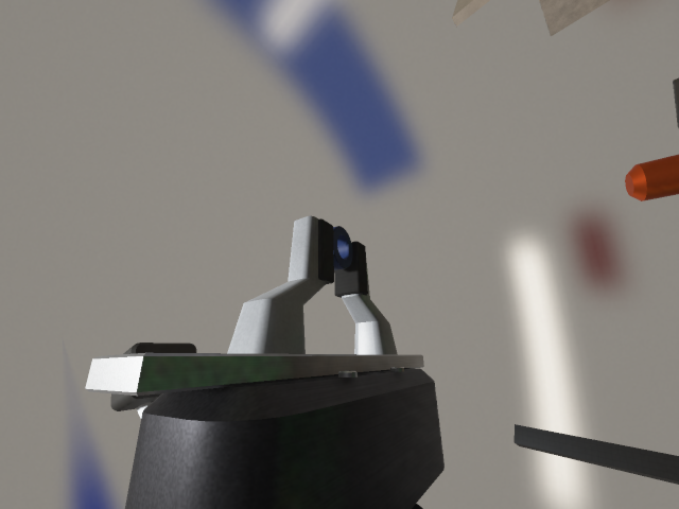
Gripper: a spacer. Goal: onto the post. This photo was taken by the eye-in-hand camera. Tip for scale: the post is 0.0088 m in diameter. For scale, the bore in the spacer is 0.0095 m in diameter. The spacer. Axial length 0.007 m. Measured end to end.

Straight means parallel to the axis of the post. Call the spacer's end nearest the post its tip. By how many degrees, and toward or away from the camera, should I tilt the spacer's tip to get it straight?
4 degrees, toward the camera.
